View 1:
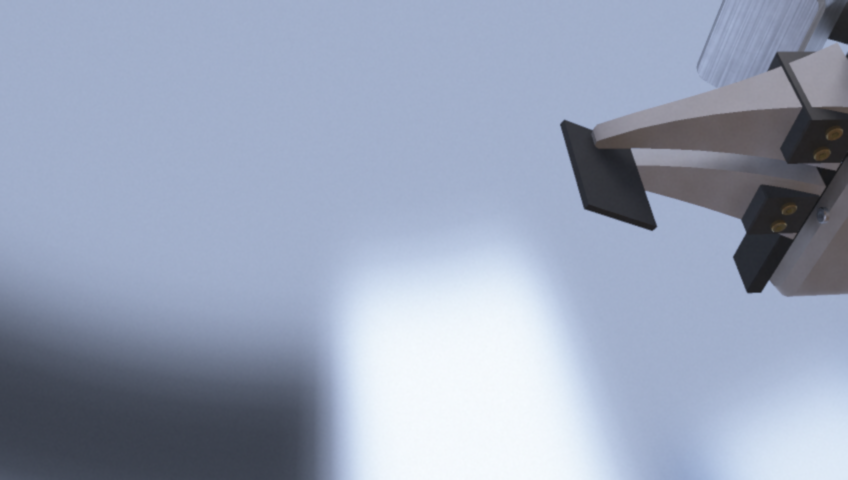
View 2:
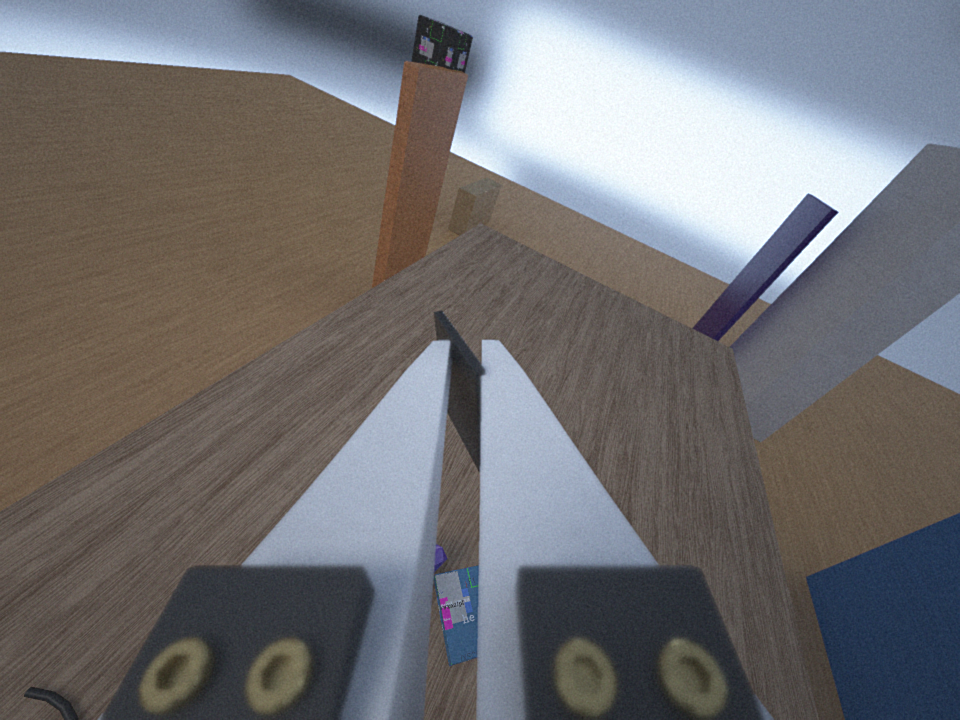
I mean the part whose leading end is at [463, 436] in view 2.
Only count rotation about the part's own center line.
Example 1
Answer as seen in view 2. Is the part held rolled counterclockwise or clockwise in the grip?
counterclockwise
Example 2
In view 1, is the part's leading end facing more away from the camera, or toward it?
toward
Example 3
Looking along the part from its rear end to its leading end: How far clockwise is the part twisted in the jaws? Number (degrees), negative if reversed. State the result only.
-25
